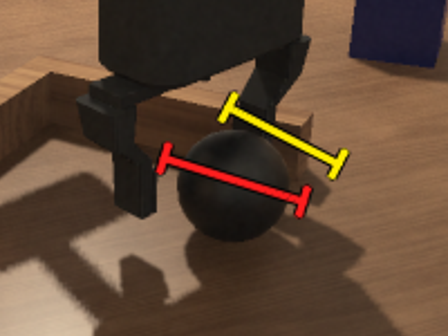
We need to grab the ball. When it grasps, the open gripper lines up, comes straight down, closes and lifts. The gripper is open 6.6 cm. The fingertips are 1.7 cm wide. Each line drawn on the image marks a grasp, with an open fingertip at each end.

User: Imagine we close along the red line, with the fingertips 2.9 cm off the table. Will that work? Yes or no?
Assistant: Yes
